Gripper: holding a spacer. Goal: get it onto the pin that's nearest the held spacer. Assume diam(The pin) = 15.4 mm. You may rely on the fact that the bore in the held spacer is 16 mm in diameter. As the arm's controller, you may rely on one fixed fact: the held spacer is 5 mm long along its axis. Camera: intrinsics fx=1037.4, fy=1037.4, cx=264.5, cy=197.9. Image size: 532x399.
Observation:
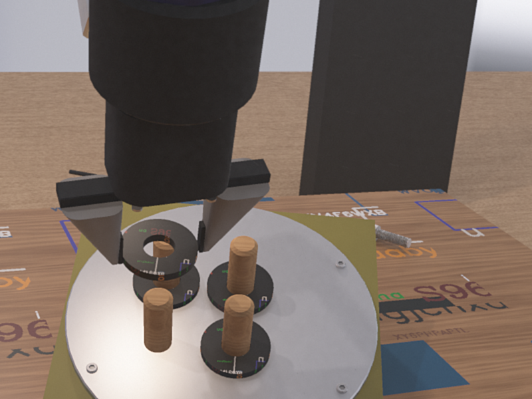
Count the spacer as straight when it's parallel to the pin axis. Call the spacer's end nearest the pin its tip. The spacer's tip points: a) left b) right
a
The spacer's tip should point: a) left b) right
b
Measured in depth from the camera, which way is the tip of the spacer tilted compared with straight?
Toward the camera
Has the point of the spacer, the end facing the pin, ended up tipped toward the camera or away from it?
Toward the camera
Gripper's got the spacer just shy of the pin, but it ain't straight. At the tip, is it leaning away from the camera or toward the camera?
Toward
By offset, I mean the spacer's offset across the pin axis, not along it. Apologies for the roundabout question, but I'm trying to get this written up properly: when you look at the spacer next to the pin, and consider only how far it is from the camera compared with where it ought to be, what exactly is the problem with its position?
It's too close to the camera
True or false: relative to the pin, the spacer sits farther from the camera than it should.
False
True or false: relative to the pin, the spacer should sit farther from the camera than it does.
True
